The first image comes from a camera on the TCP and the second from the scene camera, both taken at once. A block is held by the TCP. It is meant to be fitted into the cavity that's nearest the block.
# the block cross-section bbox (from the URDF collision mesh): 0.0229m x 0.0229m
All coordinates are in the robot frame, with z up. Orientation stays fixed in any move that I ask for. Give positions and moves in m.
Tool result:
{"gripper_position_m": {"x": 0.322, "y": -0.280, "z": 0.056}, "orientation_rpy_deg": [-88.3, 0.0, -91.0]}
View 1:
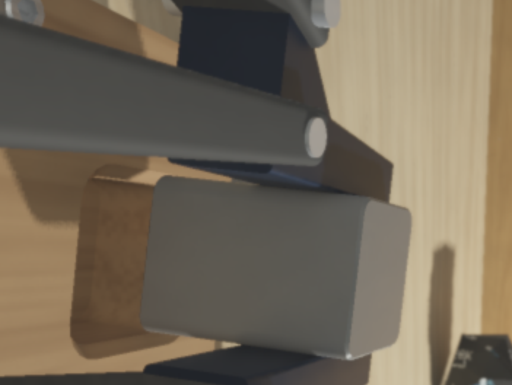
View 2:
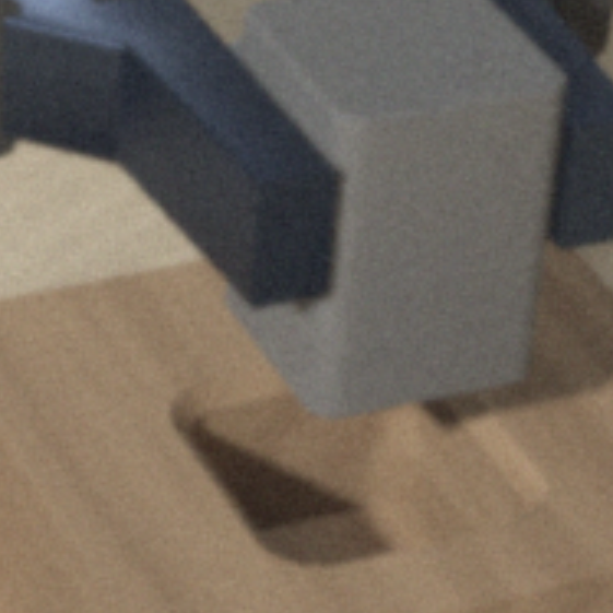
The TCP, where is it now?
{"x": 0.322, "y": -0.280, "z": 0.056}
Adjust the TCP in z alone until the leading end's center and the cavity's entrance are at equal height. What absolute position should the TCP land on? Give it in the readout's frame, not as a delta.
{"x": 0.322, "y": -0.280, "z": 0.046}
